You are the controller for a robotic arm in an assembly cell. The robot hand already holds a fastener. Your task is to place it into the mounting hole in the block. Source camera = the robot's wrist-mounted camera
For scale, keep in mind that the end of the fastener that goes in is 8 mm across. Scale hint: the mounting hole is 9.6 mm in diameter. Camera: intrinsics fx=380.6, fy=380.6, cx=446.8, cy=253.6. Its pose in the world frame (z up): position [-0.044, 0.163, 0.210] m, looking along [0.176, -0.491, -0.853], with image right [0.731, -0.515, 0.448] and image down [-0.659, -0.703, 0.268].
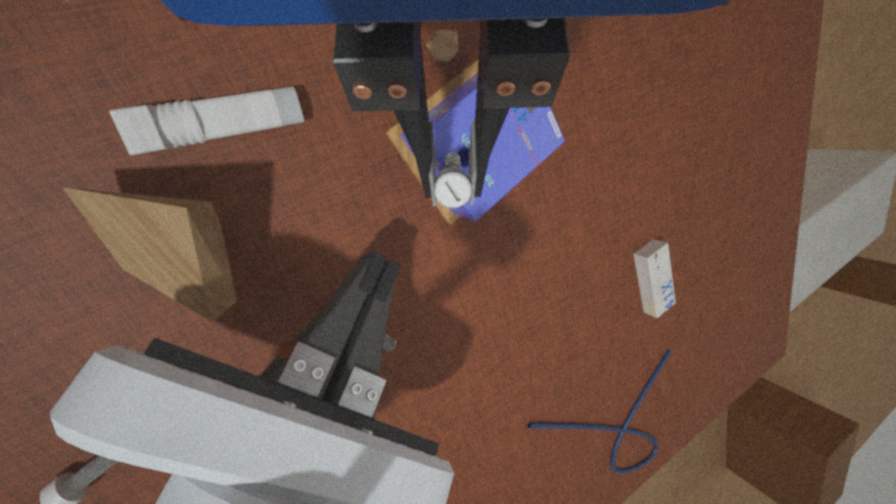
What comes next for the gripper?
Tilt the fastener's back end 16° toward the top of the picture and 25° to the far side, pivoting on its leading end. Shift the fastener 2.1 mm toward the top of the picture and 8.7 mm to the far side. Then guide it straight in.
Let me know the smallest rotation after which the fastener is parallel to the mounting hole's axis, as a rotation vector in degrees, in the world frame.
[4, 30, 0]
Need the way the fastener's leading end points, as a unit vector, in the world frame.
[0.49, -0.07, -0.87]
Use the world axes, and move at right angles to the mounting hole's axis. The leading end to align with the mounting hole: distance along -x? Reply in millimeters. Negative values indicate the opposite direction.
-7.9
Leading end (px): [452, 160]
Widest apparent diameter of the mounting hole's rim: 19 px
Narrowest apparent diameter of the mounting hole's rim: 16 px
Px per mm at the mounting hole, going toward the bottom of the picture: 2.0
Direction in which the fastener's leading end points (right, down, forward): [0.01, -0.51, 0.86]
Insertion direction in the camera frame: [-0.45, -0.27, 0.85]
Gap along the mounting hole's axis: 2.2 mm
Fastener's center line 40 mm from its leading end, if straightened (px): [496, 165]
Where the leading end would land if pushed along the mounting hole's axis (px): [450, 159]
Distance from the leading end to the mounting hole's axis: 9.0 mm
